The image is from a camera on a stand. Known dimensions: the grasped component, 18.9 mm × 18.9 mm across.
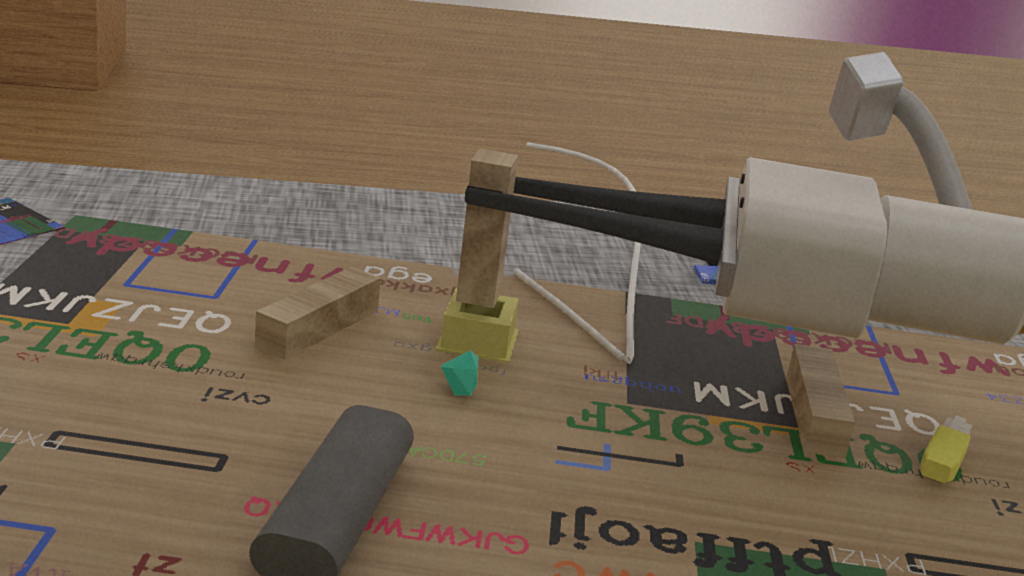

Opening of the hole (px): (482, 306)
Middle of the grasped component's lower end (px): (478, 297)
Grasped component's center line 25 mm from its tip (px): (483, 250)
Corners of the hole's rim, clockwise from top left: (466, 295), (504, 301), (498, 317), (459, 311)
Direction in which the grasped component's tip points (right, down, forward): [-0.12, 0.90, 0.41]
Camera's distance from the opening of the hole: 62.5 cm
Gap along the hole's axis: 5 mm
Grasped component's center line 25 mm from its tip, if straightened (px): (483, 250)
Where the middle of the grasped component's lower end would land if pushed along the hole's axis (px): (477, 306)

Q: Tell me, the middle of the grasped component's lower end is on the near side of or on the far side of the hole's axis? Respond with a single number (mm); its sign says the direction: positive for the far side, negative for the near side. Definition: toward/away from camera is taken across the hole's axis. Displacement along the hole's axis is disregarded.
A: -1

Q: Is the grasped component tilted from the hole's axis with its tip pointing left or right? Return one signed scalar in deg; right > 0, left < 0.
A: 0.0
